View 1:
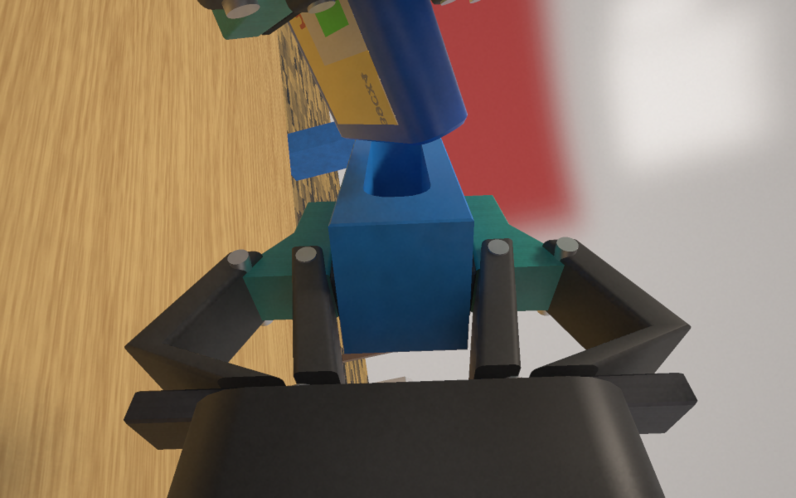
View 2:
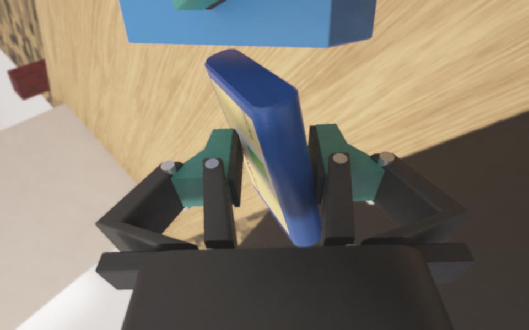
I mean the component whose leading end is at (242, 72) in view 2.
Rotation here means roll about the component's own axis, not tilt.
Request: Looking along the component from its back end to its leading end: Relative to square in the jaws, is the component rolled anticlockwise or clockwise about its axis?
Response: Clockwise

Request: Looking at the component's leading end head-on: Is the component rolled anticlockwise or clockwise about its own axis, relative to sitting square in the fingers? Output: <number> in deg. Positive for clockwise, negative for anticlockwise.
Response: -27

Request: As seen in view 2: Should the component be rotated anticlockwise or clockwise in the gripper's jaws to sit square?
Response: Clockwise
